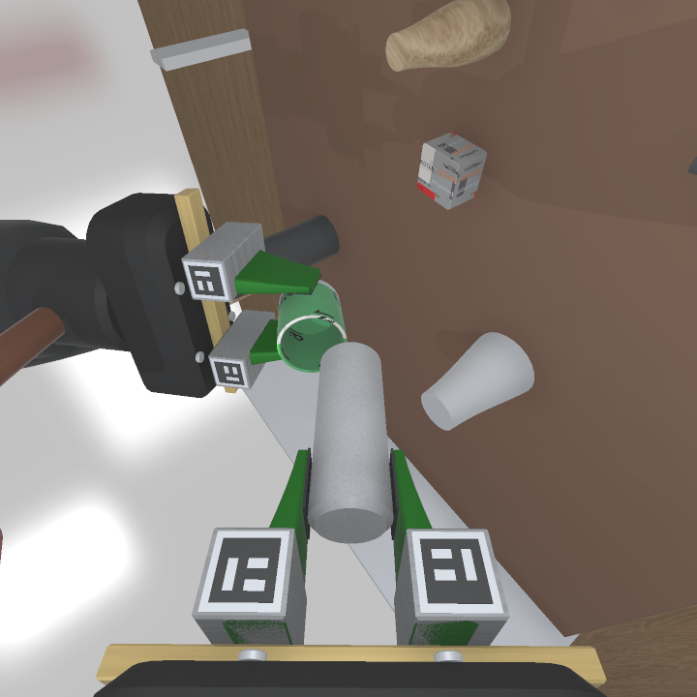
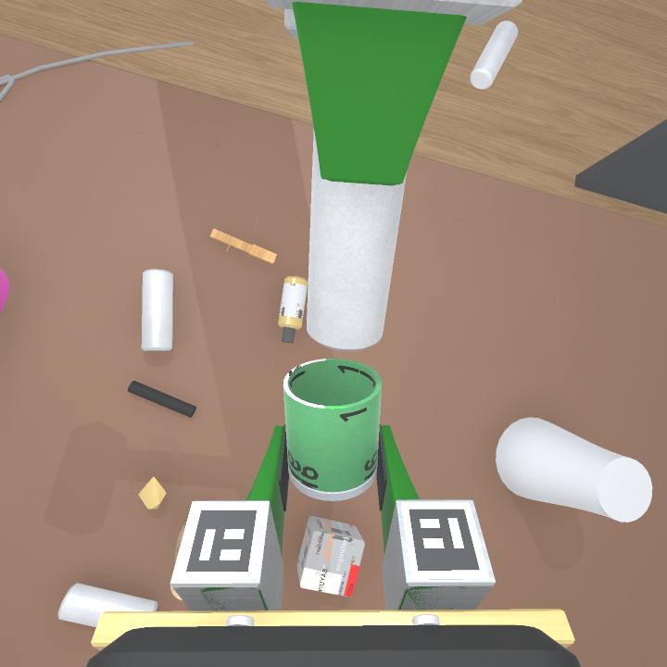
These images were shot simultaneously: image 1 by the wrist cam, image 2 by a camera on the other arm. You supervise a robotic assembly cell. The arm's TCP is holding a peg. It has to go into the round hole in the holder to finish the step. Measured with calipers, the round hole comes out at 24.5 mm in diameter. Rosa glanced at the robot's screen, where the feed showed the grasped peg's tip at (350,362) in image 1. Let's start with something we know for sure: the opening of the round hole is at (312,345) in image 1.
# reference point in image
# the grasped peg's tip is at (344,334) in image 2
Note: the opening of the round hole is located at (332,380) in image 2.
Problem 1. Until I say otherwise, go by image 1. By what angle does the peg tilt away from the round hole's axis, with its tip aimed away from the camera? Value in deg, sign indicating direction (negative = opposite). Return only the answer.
-4

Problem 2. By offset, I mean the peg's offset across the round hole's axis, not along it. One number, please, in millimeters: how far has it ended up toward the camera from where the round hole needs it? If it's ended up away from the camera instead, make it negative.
-4 mm

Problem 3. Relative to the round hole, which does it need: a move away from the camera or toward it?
toward

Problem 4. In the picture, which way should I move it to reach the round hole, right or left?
left

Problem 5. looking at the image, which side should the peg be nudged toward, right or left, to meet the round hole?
left

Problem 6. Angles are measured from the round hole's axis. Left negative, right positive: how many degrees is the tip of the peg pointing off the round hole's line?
7°

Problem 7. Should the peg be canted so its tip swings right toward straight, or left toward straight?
Left
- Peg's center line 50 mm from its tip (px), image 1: (350,479)
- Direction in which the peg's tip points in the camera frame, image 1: [0.01, -0.64, 0.76]
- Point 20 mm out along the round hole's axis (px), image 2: (332,312)
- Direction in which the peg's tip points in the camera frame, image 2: [-0.07, 0.86, 0.50]
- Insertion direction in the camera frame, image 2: [0.00, 0.92, 0.40]
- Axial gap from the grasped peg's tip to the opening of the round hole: 8 mm
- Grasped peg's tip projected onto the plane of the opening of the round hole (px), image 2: (343,357)
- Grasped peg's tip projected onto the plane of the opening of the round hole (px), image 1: (348,349)

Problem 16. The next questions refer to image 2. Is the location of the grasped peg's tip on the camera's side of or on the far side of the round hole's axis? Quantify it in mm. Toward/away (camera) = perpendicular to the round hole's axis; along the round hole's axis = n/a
Far side, 14 mm

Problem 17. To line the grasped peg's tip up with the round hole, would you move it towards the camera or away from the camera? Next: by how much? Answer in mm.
Towards, 14 mm
